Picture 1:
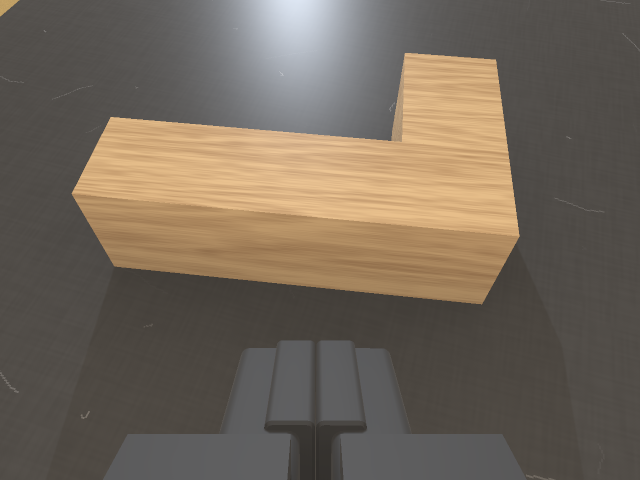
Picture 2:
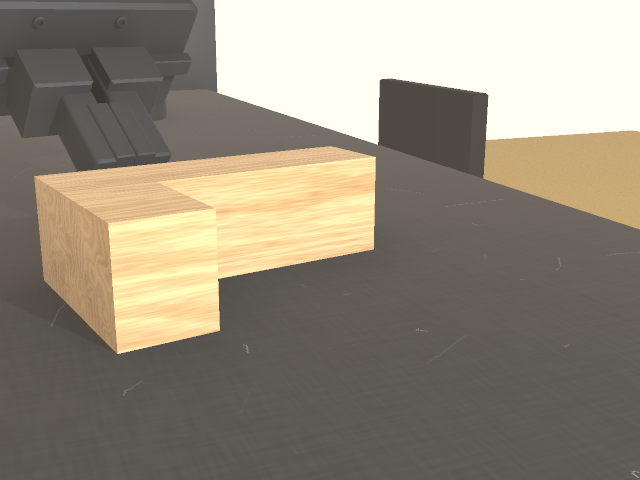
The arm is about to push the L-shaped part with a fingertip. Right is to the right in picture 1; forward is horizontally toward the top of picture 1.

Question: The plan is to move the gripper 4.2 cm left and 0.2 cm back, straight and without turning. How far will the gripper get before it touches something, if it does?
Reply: All the way
